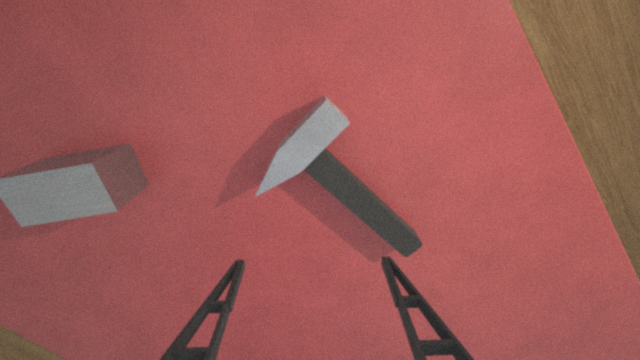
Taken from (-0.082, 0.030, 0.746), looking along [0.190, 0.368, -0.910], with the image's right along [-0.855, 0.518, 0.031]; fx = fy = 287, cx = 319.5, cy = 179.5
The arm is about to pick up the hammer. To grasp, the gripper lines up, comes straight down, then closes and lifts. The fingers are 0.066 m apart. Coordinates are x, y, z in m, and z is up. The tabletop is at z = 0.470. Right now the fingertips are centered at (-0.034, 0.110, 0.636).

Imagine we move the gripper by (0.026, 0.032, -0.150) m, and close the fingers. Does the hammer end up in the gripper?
No.
